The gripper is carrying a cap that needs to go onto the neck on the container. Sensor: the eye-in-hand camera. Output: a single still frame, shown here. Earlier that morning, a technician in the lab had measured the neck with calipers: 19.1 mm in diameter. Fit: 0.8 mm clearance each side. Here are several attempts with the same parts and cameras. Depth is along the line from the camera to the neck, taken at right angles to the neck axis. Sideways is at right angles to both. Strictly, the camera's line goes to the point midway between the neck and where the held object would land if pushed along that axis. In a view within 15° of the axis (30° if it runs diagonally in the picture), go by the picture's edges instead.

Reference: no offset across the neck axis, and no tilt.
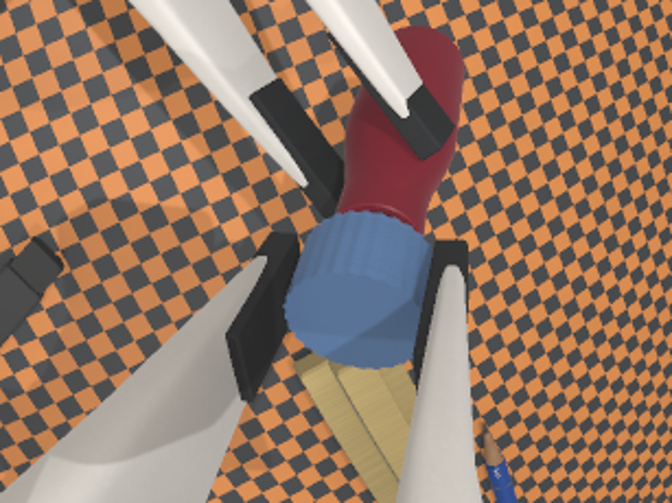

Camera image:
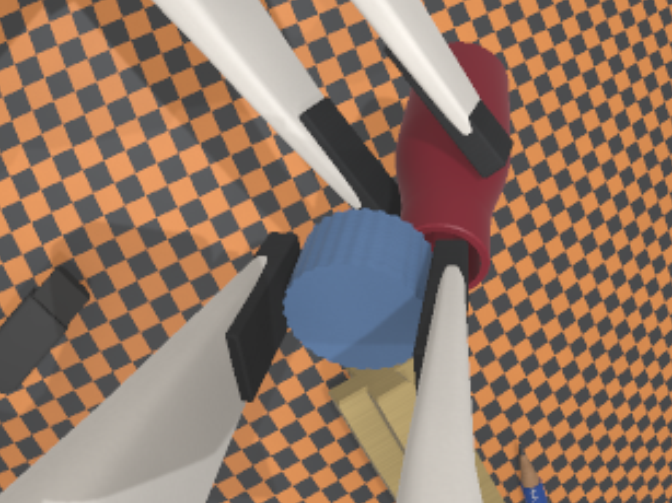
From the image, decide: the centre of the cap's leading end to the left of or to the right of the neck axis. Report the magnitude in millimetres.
Left, 13.7 mm

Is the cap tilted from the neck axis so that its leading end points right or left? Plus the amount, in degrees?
0°

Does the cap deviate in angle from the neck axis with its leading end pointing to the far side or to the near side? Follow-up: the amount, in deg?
Far side, 3°
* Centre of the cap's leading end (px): (369, 263)

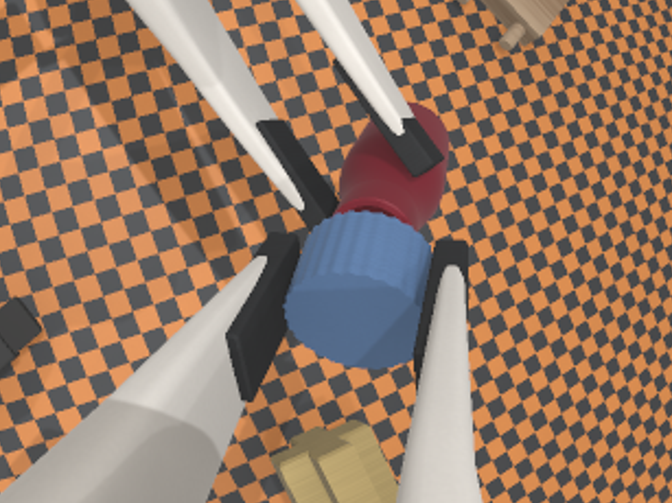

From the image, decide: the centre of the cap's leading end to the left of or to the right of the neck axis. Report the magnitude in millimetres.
Right, 1.5 mm

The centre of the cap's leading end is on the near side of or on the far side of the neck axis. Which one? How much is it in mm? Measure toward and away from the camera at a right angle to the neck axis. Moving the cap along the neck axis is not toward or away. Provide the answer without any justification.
Near side, 1.0 mm

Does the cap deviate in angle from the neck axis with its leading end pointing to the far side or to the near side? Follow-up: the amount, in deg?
Near side, 18°
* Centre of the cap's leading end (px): (370, 262)

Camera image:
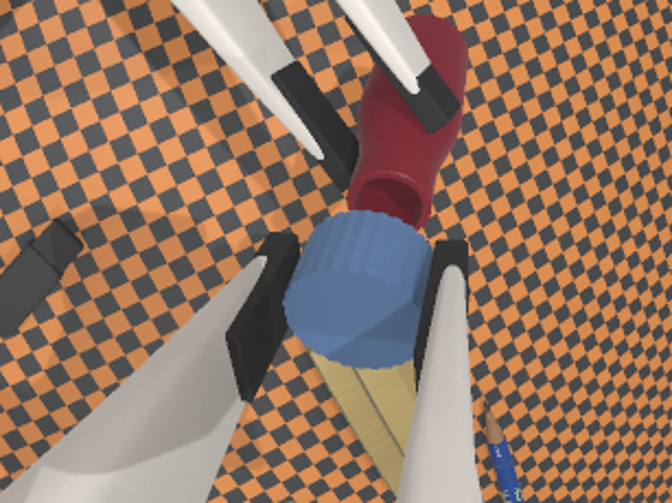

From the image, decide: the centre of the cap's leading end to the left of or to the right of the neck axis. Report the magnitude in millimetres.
Left, 0.7 mm

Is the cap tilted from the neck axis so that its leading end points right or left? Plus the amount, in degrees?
Right, 2°

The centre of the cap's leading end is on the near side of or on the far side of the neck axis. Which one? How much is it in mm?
Near side, 1.8 mm

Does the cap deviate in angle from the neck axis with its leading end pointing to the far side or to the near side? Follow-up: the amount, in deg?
Far side, 1°
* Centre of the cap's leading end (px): (371, 262)

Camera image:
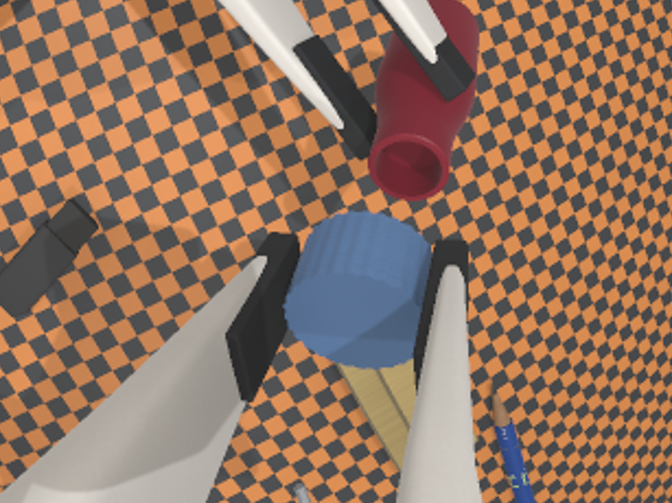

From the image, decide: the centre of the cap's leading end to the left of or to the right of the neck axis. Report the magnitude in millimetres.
Left, 3.6 mm

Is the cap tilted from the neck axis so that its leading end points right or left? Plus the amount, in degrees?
0°

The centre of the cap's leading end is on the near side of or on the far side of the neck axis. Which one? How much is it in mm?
Far side, 2.5 mm

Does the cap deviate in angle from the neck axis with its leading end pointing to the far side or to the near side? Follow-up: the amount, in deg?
0°
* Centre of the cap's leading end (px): (370, 262)
